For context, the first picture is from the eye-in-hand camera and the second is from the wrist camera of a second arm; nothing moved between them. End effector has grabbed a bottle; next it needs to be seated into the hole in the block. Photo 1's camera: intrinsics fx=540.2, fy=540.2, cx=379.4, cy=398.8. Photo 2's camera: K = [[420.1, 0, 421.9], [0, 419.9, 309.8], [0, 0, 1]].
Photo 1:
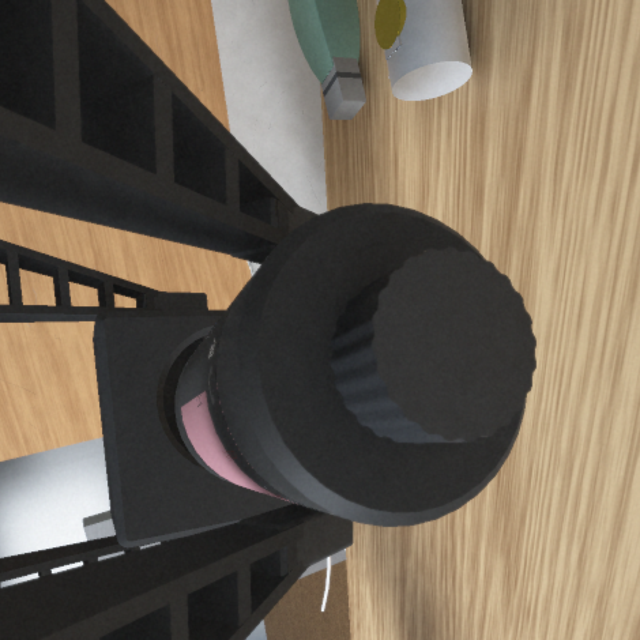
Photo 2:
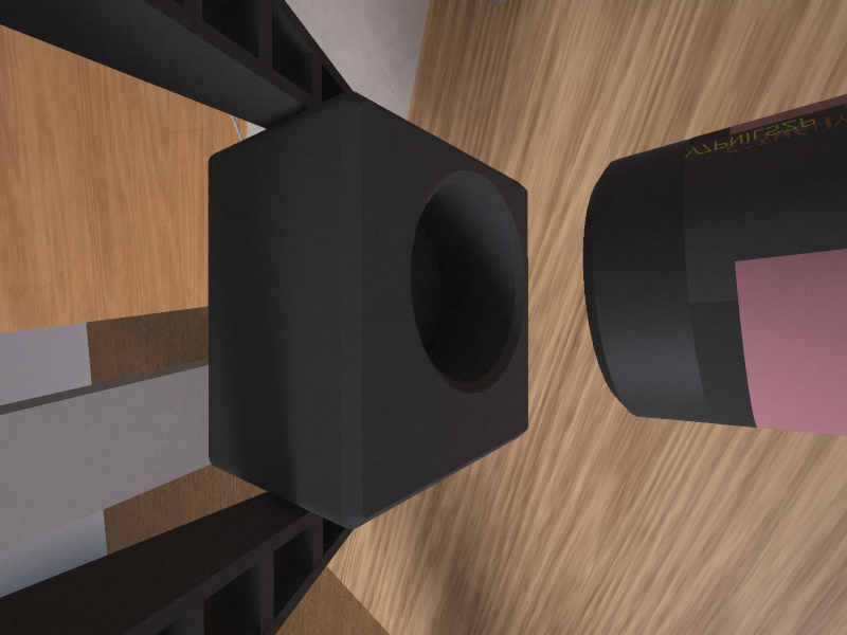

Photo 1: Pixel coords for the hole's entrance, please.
[238, 398]
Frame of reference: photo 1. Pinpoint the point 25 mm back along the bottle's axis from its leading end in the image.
[285, 397]
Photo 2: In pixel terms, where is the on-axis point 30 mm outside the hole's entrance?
[627, 276]
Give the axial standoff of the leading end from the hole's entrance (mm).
30
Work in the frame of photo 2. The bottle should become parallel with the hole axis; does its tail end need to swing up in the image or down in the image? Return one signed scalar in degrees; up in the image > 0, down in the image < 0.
-4
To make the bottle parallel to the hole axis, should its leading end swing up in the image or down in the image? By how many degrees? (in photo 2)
4° up
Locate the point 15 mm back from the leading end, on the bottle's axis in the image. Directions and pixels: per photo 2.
[729, 278]
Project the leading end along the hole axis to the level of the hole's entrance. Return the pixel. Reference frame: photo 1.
[232, 406]
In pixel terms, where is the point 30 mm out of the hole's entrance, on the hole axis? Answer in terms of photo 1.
[266, 396]
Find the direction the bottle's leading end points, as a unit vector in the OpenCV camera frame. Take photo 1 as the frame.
[-0.43, 0.08, 0.90]
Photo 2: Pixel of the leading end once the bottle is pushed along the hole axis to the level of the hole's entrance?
[475, 293]
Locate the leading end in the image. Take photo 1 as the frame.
[259, 405]
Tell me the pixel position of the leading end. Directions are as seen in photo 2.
[623, 288]
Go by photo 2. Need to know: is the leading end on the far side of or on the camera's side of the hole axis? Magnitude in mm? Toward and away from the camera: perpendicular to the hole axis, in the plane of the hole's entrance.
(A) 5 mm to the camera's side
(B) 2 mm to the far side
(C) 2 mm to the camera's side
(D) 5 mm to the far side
C
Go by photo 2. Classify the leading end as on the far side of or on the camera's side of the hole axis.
camera's side
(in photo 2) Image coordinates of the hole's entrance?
[479, 283]
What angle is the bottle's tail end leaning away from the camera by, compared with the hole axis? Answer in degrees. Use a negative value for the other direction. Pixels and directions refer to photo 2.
-2
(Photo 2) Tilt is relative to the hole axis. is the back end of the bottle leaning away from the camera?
no
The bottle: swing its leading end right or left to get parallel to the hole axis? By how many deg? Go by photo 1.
3° left
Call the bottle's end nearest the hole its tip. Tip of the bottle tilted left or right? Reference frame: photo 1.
Right
